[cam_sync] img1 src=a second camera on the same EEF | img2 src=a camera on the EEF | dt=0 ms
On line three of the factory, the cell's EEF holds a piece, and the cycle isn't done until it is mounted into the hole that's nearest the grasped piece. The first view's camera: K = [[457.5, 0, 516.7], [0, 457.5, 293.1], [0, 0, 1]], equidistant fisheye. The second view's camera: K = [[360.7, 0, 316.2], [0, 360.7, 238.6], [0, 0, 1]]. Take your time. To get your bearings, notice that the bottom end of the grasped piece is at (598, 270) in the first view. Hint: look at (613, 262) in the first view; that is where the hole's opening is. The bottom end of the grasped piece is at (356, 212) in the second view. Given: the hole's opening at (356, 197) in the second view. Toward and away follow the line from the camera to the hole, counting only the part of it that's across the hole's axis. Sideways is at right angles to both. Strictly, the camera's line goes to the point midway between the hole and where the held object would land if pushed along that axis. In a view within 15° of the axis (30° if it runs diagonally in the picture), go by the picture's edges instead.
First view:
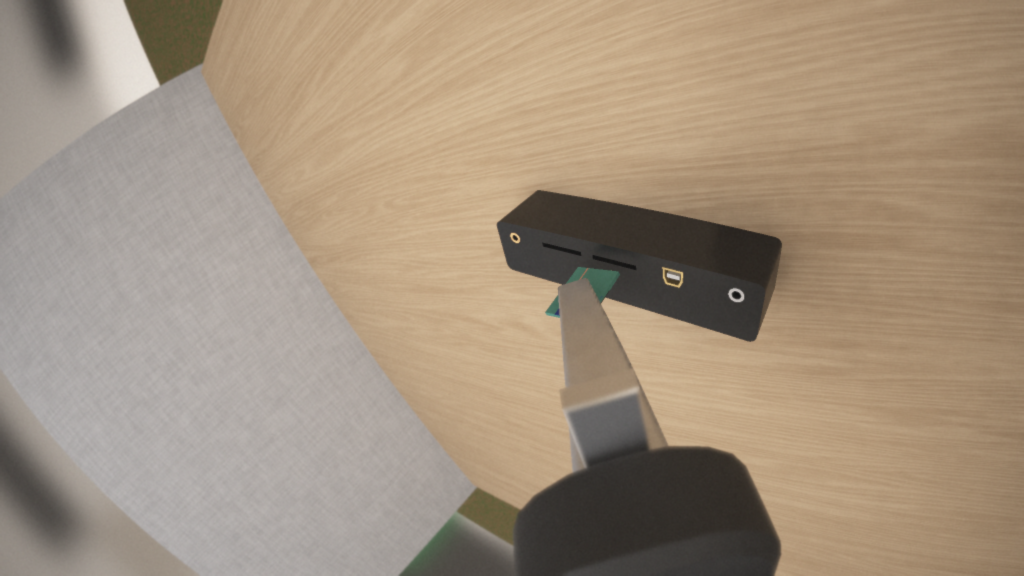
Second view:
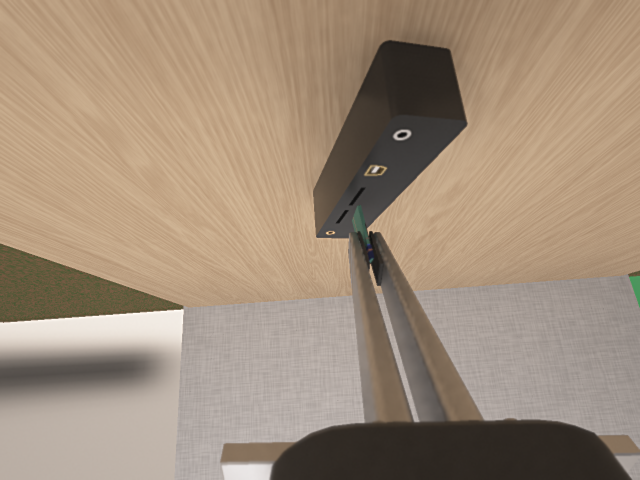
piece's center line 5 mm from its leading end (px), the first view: (593, 277)
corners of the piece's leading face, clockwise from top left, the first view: (578, 266), (618, 271), (620, 274), (579, 269)
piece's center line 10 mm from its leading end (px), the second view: (360, 228)
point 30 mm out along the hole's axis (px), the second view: (361, 244)
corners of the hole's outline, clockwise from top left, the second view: (361, 187), (365, 187), (352, 205), (348, 205)
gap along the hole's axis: 8.6 mm
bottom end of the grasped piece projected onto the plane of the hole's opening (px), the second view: (354, 199)
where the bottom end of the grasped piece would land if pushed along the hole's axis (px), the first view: (606, 260)
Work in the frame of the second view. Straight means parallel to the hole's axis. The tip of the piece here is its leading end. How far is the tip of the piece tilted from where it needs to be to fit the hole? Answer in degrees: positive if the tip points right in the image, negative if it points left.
-8°
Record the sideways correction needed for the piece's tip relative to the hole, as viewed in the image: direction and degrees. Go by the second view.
Right, 8°
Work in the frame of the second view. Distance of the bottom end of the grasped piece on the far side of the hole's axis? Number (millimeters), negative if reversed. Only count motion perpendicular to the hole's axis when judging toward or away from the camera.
3.8
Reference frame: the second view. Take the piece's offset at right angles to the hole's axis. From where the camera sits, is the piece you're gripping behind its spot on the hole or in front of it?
Behind
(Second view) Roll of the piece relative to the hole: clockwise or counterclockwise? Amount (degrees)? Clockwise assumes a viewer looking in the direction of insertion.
11° counterclockwise
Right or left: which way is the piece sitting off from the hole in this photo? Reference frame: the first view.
left
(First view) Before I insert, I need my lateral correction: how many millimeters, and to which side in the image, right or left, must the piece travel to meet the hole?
3.2 mm, right
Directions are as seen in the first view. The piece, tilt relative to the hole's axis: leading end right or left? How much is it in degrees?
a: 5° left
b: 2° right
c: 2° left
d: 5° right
a
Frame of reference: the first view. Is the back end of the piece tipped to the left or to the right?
right
